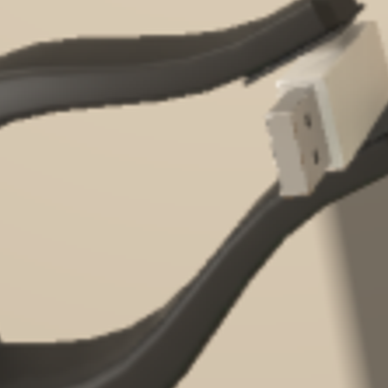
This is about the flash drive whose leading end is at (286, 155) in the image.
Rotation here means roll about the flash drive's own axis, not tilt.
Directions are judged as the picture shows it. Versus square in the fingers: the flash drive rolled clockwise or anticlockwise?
Clockwise
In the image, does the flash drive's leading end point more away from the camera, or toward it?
Toward
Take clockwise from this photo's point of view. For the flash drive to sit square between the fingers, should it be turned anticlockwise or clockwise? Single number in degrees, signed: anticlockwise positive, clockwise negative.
18
